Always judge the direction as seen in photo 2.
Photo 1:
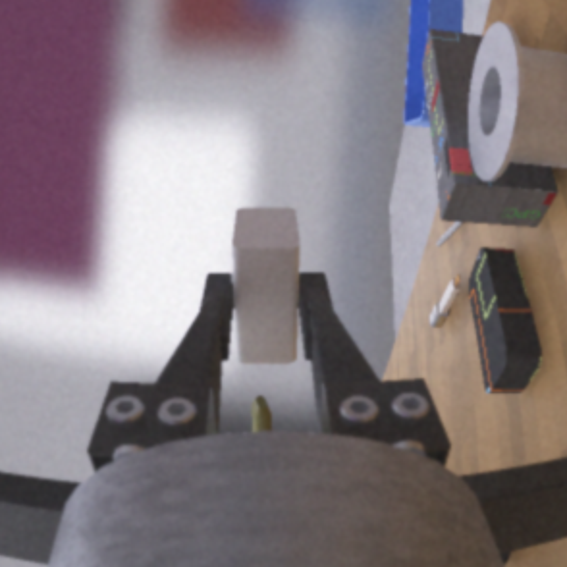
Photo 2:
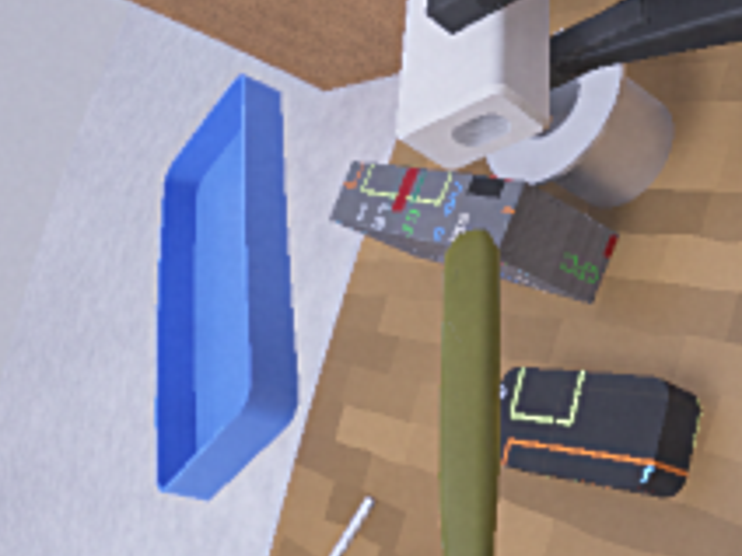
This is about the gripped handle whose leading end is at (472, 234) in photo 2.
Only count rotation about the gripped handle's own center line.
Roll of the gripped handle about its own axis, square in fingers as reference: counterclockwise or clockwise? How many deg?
24° counterclockwise
